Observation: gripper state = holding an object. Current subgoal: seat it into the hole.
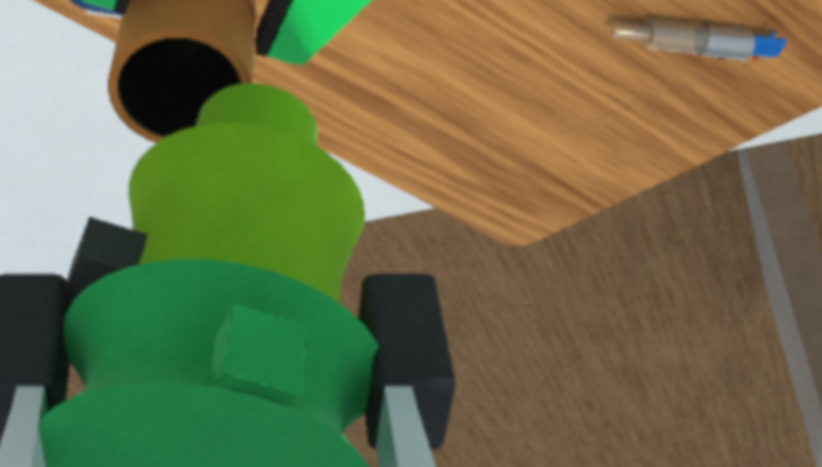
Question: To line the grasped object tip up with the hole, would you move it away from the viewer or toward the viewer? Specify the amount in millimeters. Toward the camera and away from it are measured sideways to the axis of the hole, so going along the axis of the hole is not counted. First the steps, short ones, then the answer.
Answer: Leading end at (258, 124), hole at (179, 90)
Gap along the axis ≈ 2.9 mm
Pushed straight in, it lands at (258, 112)
Its miss has a component of 15.9 px away from the viewer
Scale that way ≈ 5.6 px/mm
Offset = 15.9 / 5.6 = 2.8 mm
Answer: toward, 2.8 mm
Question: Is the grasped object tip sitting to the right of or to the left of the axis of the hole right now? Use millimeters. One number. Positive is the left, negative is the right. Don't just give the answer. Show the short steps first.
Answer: Leading end at (258, 124), hole at (179, 90)
Gap along the axis ≈ 2.9 mm
Pushed straight in, it lands at (258, 112)
Its miss has a component of 80.3 px to the right
Scale that way ≈ 6.92 px/mm
Offset = 80.3 / 6.92 = 11.6 mm
Answer: -11.6
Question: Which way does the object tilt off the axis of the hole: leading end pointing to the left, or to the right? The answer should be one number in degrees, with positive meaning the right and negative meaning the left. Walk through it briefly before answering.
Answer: Leading end at (258, 124)
50 mm back along its center line: (207, 445)
If it were straight, that would be at (249, 407)
The difference has a component of 36.9 px to the left
At about 9.17 px/mm, that's 36.9 / 9.17 = 4.0 mm
Its tail end leans asin(4.0 / 50) = 5° that way, so its leading end points to the right
Answer: 5
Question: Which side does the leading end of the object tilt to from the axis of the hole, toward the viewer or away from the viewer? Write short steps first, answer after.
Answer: If it were straight, the object would be seen about 37° from end-on
It's seen about 46° from end-on
Its tail end leans 46 - 37 = 9° away from the viewer, so its leading end points toward the viewer
Answer: toward
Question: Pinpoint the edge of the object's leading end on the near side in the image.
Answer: (262, 84)
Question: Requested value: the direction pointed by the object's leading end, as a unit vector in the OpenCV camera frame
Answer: [0.14, -0.66, 0.74]
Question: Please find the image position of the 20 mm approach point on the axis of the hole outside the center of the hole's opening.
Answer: (168, 179)
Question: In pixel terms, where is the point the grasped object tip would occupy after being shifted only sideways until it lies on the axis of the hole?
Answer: (178, 102)
